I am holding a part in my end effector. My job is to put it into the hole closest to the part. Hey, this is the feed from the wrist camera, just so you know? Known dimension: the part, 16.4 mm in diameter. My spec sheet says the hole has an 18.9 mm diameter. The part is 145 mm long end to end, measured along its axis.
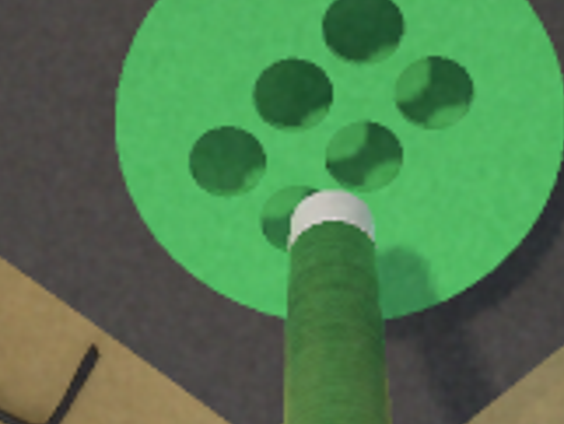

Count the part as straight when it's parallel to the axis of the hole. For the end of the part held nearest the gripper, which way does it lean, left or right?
right
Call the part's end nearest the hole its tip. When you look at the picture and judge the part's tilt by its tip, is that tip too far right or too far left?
The tip is too far left.
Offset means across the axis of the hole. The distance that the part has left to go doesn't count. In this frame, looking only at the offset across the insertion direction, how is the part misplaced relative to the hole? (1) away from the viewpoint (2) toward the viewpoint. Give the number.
2
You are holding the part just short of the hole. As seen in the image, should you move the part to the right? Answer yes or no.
Yes
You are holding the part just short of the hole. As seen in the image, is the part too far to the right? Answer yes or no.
No
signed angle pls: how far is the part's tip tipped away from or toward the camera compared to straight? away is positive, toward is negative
-5°
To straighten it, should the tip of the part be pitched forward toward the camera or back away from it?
The tip should be pitched back away from the camera.
